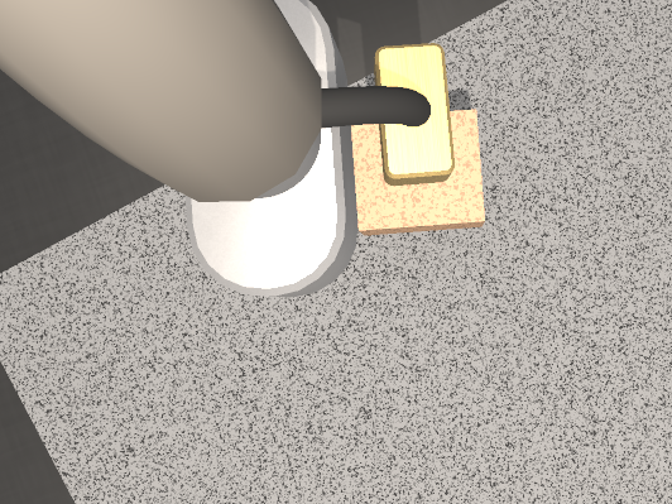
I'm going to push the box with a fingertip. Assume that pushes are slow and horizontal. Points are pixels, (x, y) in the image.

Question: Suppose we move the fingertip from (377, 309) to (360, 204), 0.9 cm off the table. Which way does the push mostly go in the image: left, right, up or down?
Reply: up

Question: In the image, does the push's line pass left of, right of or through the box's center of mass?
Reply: Left of it

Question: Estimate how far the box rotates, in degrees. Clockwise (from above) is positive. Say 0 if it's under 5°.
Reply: 29
